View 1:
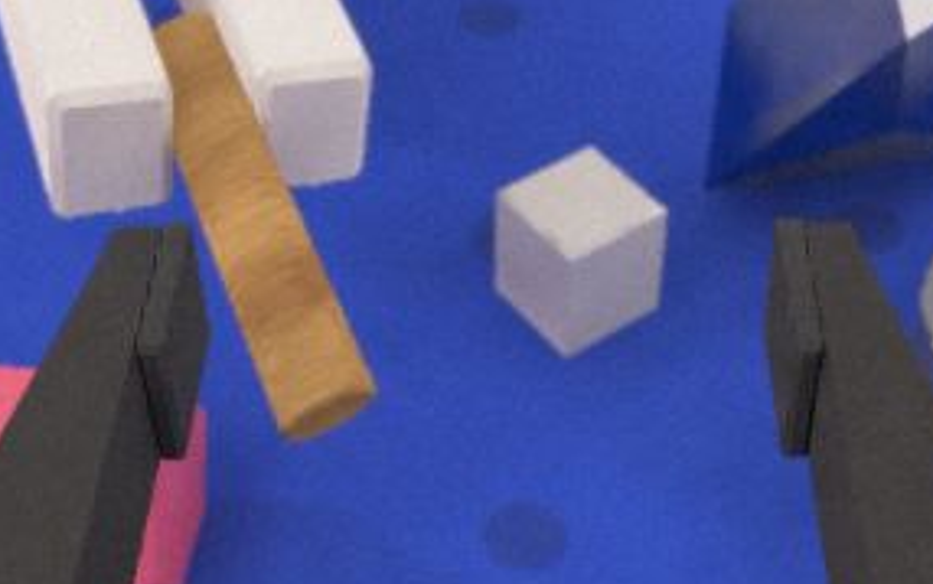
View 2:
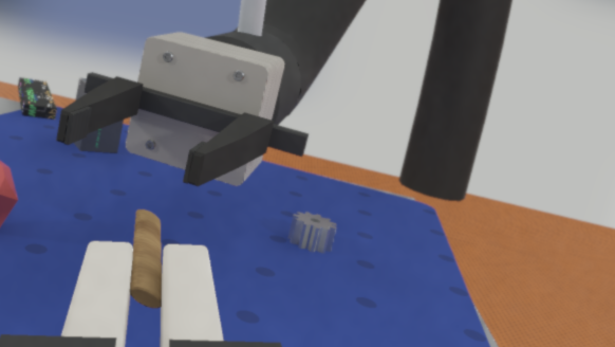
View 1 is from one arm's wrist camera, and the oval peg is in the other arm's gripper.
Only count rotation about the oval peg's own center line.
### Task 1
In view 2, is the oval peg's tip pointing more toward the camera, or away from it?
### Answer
Away
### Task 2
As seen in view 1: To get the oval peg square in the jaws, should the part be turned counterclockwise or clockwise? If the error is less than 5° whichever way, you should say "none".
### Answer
Clockwise
